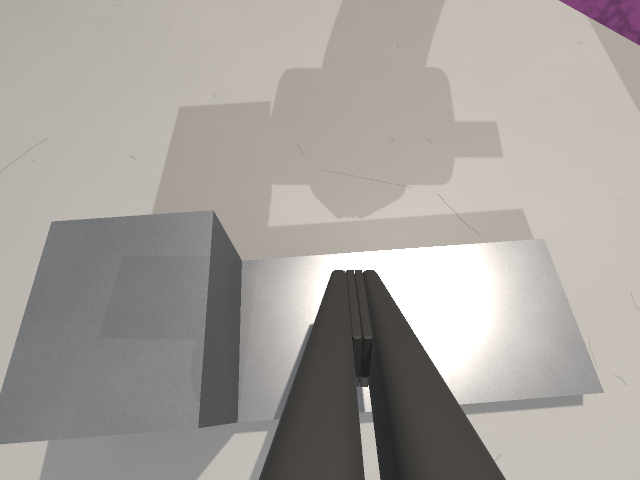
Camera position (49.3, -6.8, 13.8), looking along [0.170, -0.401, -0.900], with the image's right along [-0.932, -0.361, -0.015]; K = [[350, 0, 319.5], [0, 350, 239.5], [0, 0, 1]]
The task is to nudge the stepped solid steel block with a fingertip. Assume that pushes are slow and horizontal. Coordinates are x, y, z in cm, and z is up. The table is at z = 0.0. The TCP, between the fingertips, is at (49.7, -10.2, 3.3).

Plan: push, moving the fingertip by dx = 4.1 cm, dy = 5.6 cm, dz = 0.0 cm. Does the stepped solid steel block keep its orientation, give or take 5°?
No

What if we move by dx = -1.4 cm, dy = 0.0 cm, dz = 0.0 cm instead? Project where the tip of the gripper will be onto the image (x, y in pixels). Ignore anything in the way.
(396, 307)

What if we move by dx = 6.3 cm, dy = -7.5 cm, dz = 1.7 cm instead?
(264, 45)

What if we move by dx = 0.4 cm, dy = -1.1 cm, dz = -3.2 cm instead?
(346, 287)

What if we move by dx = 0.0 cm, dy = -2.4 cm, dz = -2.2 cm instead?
(368, 253)
